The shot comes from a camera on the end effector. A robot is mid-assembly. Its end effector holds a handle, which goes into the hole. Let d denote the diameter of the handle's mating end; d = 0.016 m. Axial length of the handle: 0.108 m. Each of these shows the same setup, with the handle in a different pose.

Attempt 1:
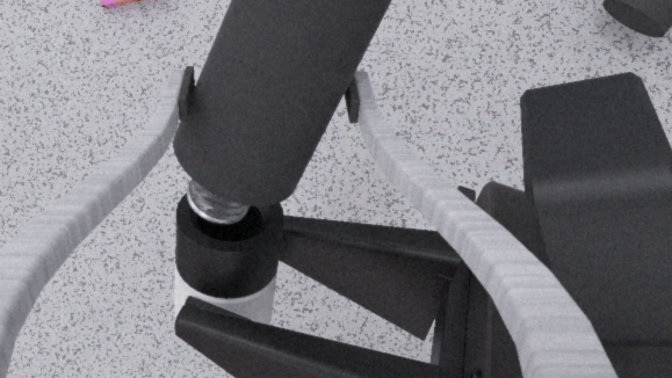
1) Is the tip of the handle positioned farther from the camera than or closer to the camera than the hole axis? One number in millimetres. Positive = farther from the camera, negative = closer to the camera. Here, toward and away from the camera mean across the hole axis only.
0.2
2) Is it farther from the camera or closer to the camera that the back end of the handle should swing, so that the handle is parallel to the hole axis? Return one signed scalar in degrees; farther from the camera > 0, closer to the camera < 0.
1
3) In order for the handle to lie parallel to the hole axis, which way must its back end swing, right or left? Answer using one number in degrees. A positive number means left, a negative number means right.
17
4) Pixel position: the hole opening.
(230, 212)
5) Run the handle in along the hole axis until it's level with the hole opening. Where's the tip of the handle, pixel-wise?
(215, 211)

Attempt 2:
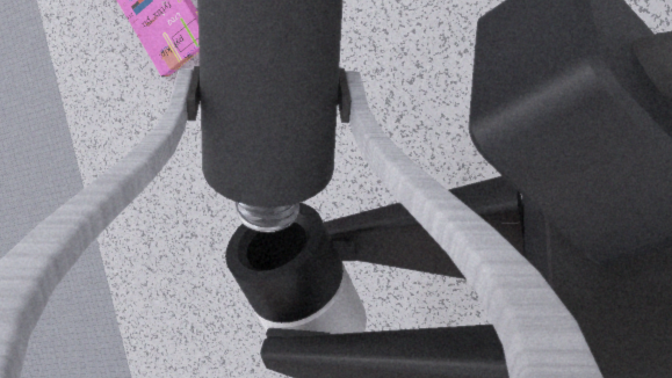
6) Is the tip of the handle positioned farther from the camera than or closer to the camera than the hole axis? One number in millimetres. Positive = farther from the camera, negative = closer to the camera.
-0.9
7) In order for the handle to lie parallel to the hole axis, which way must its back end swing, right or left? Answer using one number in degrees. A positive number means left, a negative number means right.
22
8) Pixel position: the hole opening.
(273, 239)
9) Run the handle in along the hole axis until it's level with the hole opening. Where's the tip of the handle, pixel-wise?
(281, 237)

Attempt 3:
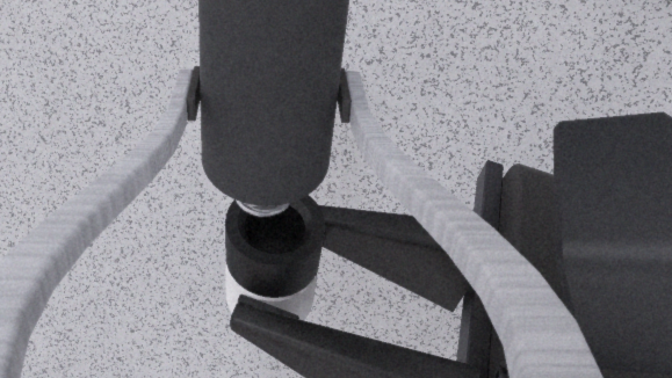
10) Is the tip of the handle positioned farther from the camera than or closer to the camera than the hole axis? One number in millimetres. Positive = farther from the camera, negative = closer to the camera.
0.4
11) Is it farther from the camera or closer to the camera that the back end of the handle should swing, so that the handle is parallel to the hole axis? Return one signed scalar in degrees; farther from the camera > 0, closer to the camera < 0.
0
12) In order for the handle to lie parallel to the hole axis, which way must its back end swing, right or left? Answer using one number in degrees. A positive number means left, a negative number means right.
0
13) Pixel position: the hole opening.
(275, 221)
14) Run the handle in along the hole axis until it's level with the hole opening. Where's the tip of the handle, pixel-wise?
(262, 219)

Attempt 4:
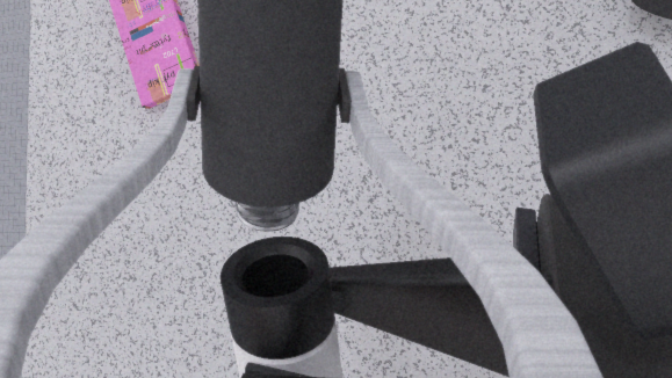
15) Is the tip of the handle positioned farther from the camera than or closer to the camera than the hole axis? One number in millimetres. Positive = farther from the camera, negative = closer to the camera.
6.2
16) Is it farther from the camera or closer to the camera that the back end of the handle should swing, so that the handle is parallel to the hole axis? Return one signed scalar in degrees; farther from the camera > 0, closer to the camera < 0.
9
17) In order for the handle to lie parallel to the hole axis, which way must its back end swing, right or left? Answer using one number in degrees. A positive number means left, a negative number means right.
8
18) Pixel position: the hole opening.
(274, 269)
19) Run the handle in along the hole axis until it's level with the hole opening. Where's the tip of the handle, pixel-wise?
(274, 253)

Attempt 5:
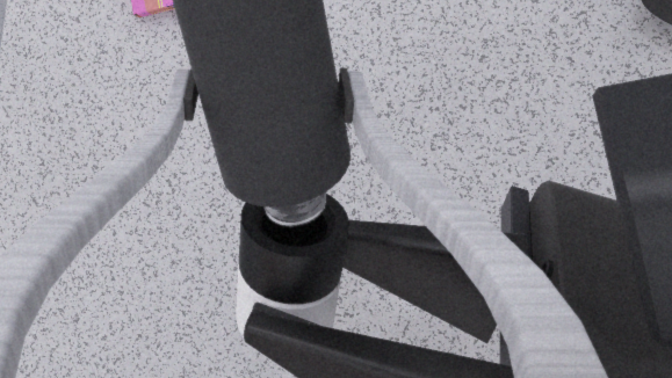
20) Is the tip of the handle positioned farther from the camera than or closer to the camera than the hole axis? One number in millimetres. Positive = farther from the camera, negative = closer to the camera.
2.5
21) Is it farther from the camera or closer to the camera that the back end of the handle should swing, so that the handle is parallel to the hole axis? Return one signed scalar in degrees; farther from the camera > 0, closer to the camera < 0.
5
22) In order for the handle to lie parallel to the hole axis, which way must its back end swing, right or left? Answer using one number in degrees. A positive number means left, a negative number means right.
-14
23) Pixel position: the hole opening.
(294, 217)
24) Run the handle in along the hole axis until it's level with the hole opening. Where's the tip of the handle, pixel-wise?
(295, 211)
